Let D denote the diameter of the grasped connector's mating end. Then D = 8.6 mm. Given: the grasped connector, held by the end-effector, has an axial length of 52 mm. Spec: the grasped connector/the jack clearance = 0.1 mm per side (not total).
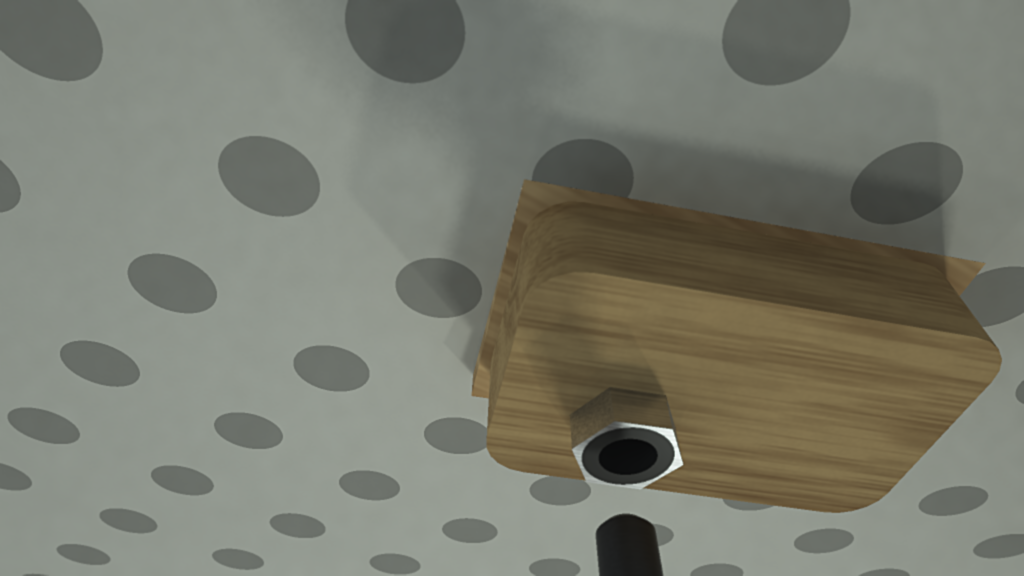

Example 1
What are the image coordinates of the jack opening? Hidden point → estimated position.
(627, 457)

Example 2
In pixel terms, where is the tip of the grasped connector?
(624, 526)

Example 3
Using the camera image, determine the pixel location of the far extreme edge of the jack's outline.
(630, 474)

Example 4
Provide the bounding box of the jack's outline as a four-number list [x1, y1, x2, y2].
[598, 438, 657, 474]

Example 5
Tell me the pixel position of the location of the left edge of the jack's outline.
(598, 459)

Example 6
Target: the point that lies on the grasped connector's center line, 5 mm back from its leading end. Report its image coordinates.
(628, 557)

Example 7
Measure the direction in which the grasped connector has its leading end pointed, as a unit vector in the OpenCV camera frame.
[0.02, -0.58, 0.81]

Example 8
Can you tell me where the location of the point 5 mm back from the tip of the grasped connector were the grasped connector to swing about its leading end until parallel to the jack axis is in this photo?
(628, 559)

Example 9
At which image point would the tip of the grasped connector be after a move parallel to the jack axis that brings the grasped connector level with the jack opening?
(618, 473)

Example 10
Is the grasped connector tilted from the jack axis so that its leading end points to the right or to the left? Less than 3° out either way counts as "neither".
neither

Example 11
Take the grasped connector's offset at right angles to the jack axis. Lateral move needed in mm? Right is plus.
1.8 mm

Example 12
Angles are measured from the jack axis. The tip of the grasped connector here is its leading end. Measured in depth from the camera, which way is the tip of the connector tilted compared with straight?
Away from the camera

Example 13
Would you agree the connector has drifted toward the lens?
No
